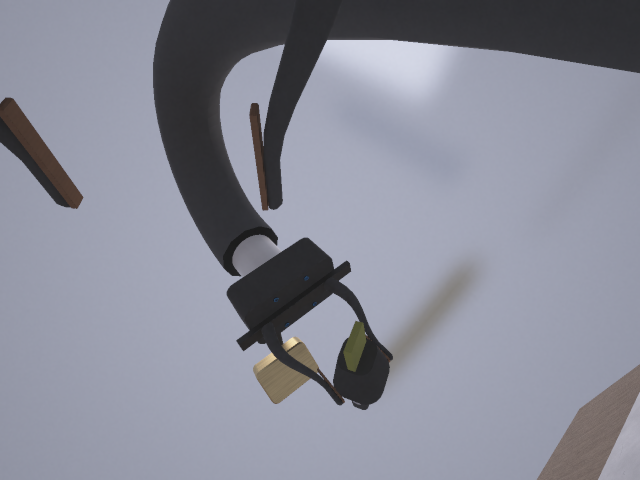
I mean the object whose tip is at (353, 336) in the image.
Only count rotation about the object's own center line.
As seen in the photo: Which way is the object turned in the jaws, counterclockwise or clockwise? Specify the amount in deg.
29° counterclockwise
